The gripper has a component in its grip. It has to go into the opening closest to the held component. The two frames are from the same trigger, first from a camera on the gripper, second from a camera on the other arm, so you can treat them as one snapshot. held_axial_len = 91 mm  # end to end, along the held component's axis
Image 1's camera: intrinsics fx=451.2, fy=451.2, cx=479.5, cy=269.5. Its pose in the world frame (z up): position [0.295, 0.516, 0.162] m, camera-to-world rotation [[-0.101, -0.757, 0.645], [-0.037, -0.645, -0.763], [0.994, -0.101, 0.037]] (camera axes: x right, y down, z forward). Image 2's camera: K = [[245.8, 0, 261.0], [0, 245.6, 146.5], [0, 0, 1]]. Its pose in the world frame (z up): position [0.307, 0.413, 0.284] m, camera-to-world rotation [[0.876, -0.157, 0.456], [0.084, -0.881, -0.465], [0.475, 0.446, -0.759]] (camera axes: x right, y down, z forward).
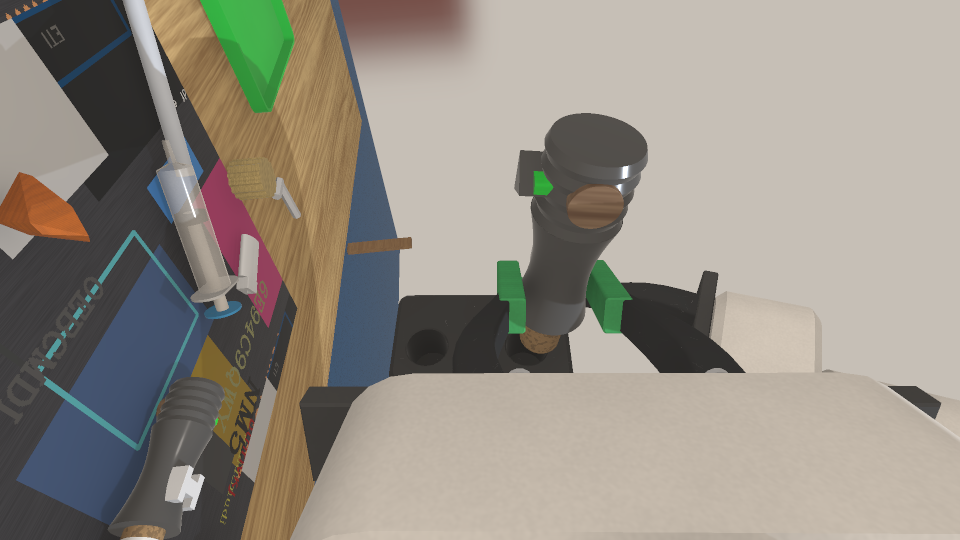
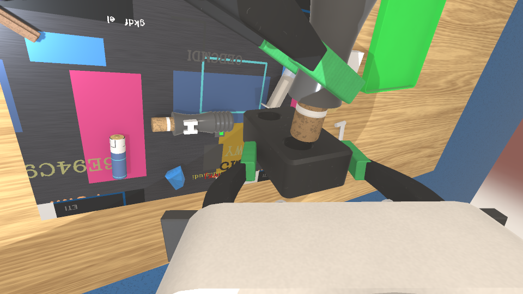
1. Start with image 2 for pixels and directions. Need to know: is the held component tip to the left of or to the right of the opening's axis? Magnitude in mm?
3 mm right

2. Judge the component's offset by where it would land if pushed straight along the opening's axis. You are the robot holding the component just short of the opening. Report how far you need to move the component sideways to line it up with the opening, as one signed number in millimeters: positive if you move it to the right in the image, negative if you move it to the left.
-3 mm
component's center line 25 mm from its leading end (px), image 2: [316, 91]
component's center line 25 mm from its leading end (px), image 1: [550, 299]
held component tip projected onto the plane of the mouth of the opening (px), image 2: [302, 145]
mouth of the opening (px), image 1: [526, 346]
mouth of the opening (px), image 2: [298, 142]

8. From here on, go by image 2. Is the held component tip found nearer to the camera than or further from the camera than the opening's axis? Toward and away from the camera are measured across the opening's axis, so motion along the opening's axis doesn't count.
nearer

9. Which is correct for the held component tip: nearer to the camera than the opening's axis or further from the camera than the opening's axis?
nearer

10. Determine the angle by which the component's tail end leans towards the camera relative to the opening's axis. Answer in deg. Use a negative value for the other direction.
+2
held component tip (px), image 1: [538, 337]
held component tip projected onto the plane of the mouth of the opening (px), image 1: [537, 345]
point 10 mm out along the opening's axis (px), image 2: [300, 126]
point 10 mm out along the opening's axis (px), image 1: [528, 334]
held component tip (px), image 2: [304, 134]
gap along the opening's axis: 7 mm
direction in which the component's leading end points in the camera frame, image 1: [-0.07, 0.66, 0.75]
